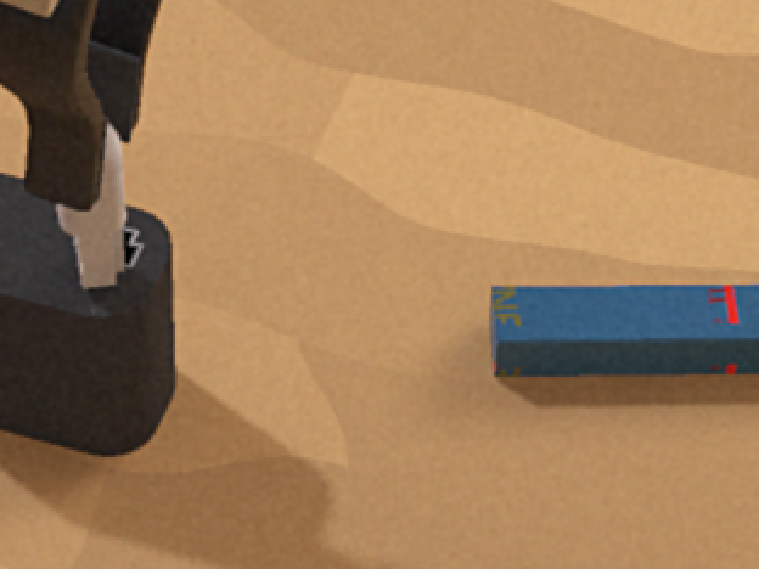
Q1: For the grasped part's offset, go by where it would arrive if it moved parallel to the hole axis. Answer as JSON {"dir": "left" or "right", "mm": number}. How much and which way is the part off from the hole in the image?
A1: {"dir": "left", "mm": 2.6}

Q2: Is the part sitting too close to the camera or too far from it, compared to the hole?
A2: Too close

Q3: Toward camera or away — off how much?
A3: 6.2 mm toward the camera.

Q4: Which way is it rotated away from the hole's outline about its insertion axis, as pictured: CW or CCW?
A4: CCW

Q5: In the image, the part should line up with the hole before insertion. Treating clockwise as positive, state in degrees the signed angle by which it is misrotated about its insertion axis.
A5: -29.0°

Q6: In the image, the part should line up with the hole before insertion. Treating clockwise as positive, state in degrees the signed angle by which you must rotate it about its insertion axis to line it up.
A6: +29.0°
